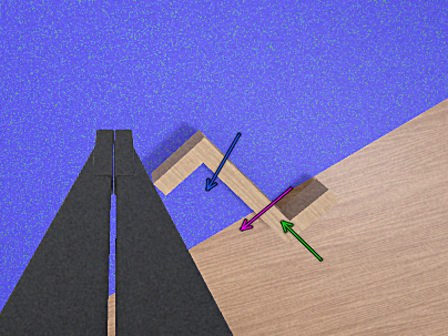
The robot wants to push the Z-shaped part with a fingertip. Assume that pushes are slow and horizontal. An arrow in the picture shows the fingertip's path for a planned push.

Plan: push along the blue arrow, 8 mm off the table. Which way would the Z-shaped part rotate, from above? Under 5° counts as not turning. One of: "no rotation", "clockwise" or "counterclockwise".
counterclockwise
